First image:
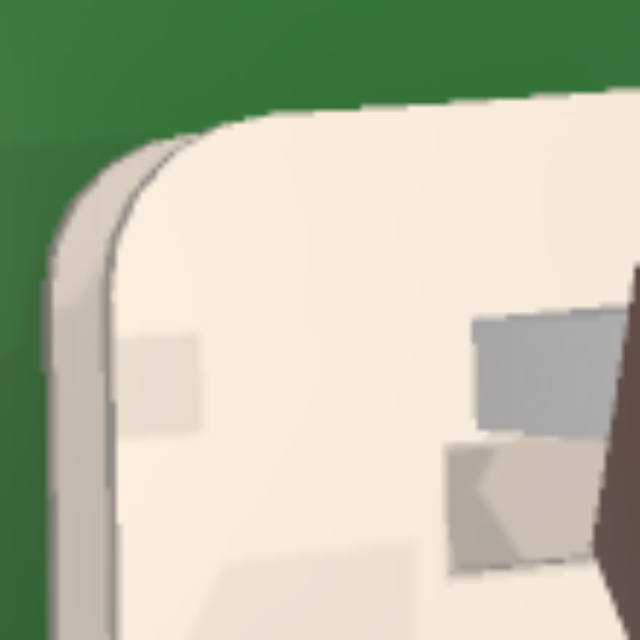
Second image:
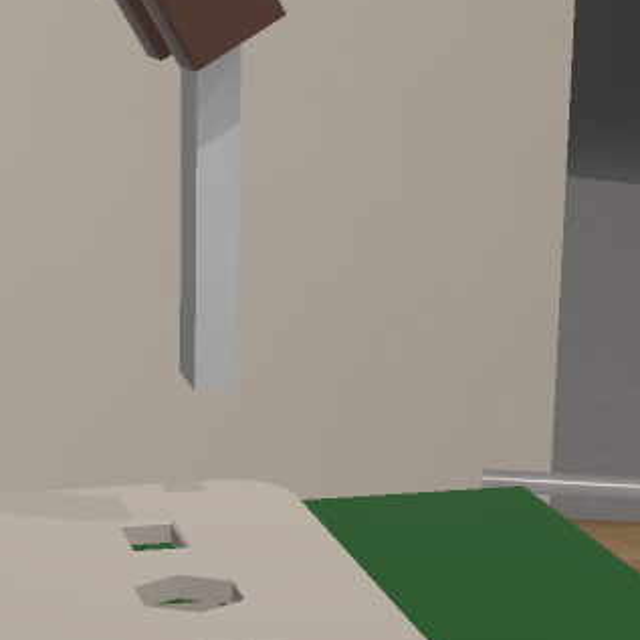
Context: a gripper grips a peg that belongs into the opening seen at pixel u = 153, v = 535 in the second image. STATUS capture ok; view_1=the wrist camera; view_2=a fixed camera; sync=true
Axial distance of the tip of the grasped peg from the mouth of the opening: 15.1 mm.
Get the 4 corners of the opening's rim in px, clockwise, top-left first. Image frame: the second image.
(120, 524), (171, 521), (187, 546), (135, 550)
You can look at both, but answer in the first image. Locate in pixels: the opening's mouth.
(551, 503)
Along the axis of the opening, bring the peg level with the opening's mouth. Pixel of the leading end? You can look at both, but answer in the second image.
(208, 519)
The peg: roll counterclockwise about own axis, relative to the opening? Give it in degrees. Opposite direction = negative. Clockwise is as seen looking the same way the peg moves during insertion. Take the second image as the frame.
0
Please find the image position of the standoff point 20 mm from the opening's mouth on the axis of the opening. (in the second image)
(151, 346)
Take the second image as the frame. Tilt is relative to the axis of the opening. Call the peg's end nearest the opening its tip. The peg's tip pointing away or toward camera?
away
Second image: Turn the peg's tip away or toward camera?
toward
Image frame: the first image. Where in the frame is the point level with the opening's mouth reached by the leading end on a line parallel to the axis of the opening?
(453, 360)
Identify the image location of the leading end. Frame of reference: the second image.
(207, 380)
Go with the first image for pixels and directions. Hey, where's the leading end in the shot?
(571, 365)
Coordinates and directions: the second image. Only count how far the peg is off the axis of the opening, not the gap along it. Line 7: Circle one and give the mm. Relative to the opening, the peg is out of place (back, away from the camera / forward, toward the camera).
Back, away from the camera, 5.3 mm
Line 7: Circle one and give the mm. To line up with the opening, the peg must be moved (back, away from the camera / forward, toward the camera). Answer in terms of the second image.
Forward, toward the camera, 5.3 mm
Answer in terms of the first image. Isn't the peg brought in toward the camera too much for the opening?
Yes
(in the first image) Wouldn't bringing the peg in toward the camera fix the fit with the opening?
No
